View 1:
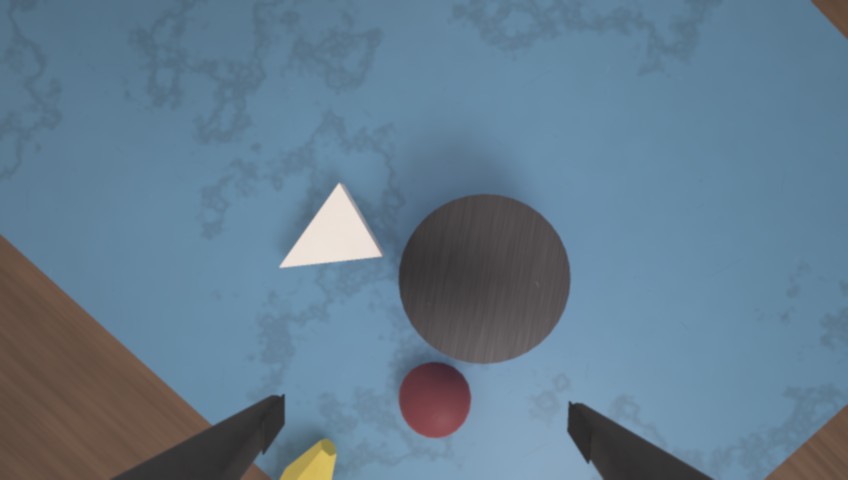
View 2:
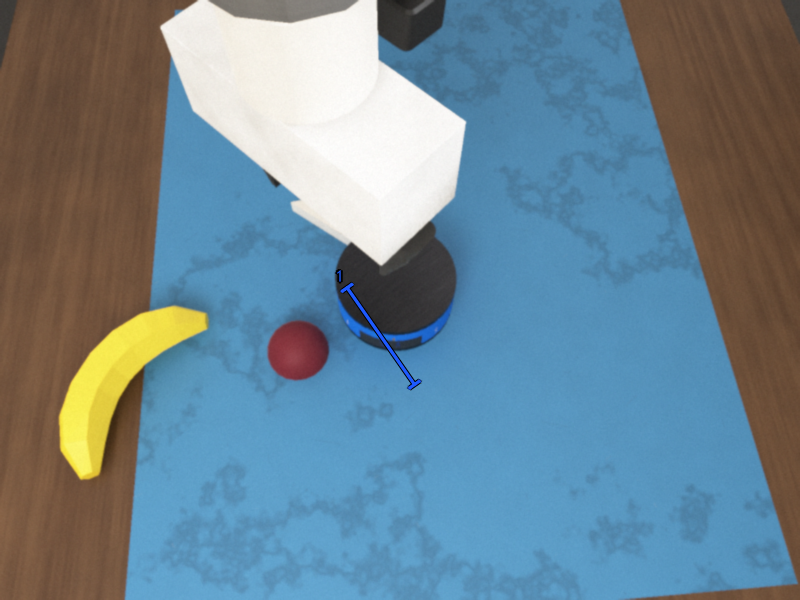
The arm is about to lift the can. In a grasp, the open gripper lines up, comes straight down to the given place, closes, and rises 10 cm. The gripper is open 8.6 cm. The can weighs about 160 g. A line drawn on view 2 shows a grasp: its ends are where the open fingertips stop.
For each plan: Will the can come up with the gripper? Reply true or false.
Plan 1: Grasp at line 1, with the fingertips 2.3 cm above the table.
false
